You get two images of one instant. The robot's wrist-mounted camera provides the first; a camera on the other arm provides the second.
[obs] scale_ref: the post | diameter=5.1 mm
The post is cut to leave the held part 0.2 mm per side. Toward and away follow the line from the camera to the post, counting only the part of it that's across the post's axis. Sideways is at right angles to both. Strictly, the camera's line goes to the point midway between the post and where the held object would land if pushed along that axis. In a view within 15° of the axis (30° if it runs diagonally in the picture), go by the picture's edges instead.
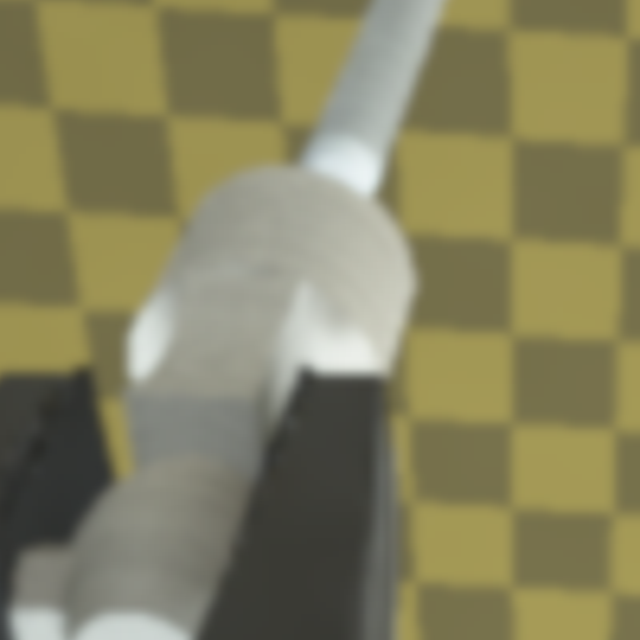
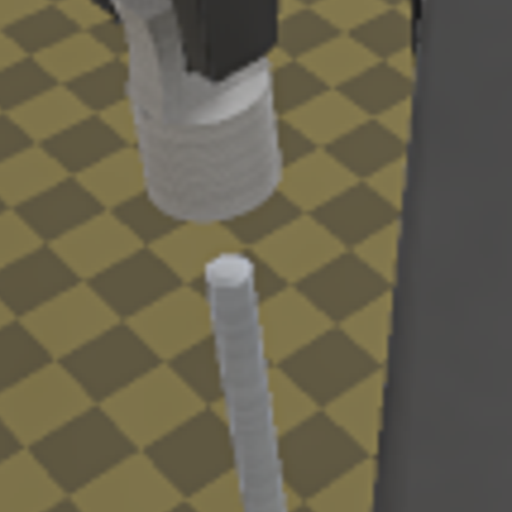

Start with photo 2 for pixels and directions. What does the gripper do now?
It's lined up and straight, so push it straight on.

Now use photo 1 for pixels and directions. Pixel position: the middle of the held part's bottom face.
(299, 266)

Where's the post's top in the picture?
(337, 175)

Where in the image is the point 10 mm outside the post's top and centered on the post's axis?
(309, 244)

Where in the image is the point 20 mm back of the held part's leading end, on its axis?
(228, 441)

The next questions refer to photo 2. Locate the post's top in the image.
(227, 266)

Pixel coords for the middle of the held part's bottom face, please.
(214, 178)

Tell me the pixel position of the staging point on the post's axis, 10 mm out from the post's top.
(216, 198)

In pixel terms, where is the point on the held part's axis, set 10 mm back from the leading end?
(203, 105)

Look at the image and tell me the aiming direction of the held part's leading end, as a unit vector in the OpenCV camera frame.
[0.02, 0.83, 0.56]

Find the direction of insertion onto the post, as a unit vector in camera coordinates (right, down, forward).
[0.02, 0.83, 0.56]

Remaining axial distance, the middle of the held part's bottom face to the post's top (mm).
13 mm

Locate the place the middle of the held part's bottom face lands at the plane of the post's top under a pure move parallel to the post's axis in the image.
(228, 266)

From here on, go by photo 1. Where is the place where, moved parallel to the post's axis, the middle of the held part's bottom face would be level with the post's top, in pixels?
(336, 176)
